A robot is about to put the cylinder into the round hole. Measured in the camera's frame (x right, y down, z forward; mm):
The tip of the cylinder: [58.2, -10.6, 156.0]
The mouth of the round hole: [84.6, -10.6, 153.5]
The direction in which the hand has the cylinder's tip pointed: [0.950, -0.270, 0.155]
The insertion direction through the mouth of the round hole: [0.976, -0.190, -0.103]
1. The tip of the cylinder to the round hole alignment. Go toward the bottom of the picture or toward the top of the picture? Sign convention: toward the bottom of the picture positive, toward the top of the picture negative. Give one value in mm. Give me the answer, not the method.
5
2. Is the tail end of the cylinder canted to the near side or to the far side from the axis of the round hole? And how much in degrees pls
Near side, 15°
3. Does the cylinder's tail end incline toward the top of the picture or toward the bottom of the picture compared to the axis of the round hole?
Down
